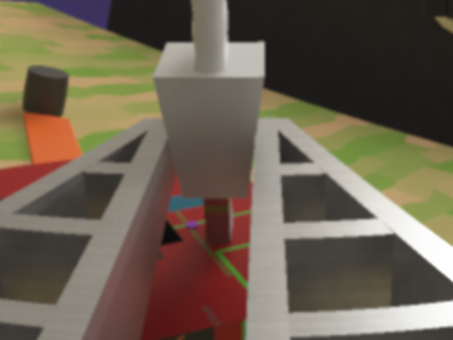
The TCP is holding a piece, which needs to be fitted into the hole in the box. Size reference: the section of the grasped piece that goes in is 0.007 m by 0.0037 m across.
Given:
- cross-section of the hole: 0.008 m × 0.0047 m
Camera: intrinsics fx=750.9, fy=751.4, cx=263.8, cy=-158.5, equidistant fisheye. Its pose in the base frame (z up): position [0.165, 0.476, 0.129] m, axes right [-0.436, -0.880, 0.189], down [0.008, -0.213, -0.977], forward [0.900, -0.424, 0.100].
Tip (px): x=219, y=233
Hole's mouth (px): x=160, y=232
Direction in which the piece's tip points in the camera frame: [0.02, 1.00, 0.03]
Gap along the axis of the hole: 0.6 mm
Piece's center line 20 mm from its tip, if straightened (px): x=215, y=116
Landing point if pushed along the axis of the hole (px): x=219, y=237
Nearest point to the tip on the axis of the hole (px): x=160, y=229
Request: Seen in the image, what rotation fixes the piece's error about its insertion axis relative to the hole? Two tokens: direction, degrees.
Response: anticlockwise 26
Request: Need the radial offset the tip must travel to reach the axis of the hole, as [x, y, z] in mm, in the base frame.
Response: [5.1, 7.7, -1.8]
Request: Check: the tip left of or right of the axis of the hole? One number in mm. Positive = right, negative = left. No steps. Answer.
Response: +9.1
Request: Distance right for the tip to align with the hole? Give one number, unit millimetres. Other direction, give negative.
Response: -9.1
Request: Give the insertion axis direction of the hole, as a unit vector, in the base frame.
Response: [0.00, -0.23, -0.97]
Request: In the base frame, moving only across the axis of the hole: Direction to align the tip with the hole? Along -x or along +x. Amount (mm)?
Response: 5.1 mm +x
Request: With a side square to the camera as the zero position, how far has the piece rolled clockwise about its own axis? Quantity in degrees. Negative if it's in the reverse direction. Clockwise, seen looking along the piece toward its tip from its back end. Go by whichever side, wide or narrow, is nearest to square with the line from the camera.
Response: +5
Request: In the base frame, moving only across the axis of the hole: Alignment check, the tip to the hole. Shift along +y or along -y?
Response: +y
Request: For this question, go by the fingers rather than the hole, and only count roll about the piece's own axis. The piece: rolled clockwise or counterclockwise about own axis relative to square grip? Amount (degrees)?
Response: 0°
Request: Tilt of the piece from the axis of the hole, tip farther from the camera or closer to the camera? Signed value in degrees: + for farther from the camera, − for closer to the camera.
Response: +2
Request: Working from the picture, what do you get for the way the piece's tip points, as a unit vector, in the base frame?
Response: [0.03, -0.25, -0.97]
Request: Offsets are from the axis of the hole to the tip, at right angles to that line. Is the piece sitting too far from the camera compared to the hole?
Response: No
